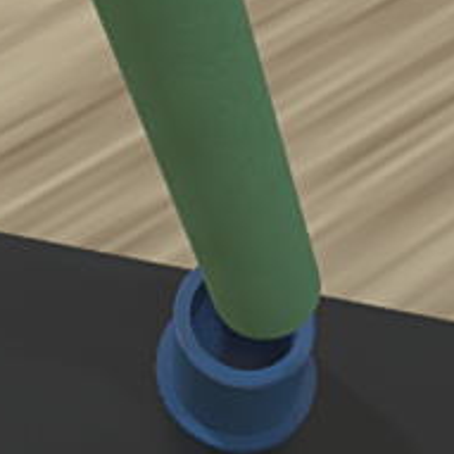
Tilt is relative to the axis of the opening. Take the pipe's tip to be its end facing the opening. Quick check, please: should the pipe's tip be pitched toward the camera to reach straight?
Yes
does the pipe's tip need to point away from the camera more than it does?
no
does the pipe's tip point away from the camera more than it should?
yes
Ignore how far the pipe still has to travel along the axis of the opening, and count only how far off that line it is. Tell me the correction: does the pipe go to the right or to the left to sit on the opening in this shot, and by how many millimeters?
To the left, 2.2 millimeters
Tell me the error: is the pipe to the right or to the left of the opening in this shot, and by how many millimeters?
To the right, 2.2 millimeters
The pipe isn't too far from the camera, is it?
No, it isn't.
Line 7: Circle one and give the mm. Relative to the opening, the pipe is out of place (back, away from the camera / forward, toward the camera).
Forward, toward the camera, 1.2 mm
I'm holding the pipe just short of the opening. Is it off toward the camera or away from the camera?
It's off toward the camera.
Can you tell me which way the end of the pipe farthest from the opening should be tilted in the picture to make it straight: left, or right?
Right
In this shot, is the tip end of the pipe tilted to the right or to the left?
It's tilted to the right.
